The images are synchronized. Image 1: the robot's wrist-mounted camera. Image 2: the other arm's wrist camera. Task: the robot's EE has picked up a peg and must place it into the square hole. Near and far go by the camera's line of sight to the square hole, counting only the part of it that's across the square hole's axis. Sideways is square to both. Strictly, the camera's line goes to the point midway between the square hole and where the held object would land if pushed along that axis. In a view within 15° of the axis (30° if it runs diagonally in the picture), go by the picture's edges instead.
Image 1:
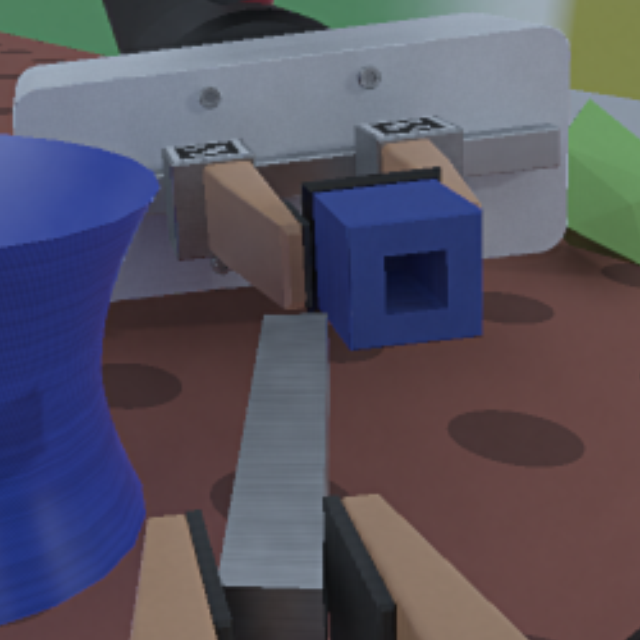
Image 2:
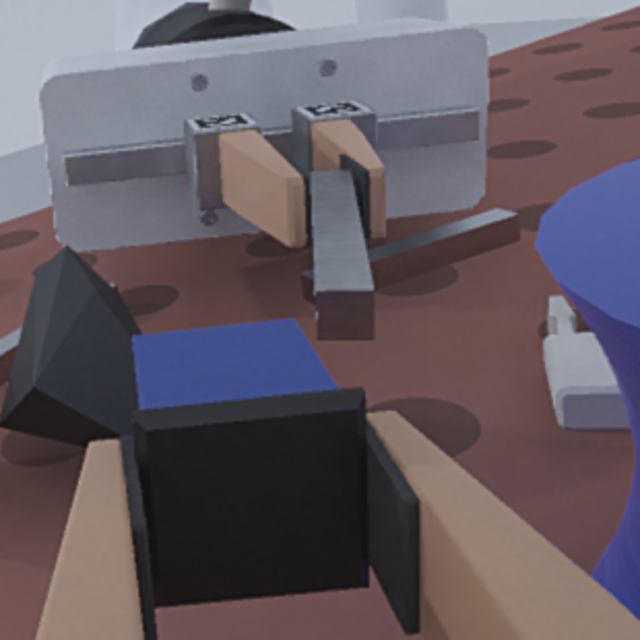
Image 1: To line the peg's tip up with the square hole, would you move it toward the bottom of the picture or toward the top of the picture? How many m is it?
0.0021 m up

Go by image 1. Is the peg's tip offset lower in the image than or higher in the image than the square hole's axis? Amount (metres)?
0.0021 m lower

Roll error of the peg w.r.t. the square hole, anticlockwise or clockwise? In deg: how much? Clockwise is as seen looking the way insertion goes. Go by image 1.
0 deg

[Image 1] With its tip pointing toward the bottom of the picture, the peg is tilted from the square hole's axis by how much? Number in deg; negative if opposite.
0
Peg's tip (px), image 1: (296, 343)
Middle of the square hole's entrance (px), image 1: (416, 282)
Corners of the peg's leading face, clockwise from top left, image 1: (263, 315), (327, 313), (329, 371), (267, 372)
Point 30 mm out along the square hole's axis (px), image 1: (495, 357)
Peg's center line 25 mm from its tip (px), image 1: (289, 423)
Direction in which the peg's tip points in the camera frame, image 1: [0.25, -0.30, 0.92]
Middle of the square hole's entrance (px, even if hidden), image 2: (217, 398)
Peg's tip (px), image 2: (345, 315)
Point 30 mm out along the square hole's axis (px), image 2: (186, 309)
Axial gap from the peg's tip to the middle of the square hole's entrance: 0.0197 m
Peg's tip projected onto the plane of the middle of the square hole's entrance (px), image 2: (392, 376)
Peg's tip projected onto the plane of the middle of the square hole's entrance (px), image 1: (267, 295)
